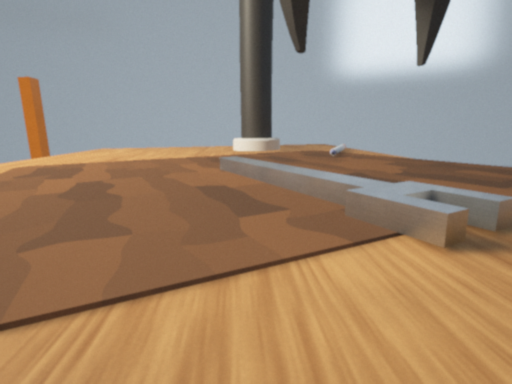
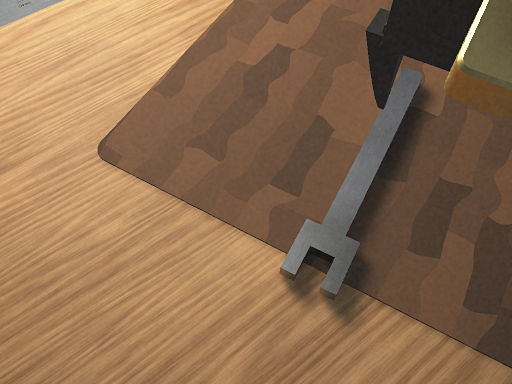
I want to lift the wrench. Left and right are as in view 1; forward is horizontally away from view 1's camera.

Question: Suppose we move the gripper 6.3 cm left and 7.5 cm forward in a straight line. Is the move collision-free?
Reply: Yes
